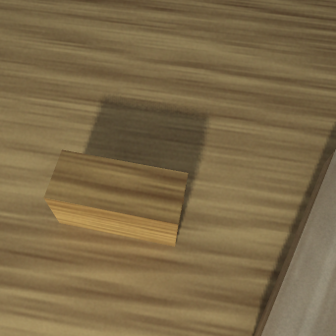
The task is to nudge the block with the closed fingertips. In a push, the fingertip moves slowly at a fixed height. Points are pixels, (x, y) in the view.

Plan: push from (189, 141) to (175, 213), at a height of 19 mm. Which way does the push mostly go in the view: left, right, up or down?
down

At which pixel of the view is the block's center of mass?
(119, 199)

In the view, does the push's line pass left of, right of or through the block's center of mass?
Right of it

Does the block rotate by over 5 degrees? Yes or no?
Yes
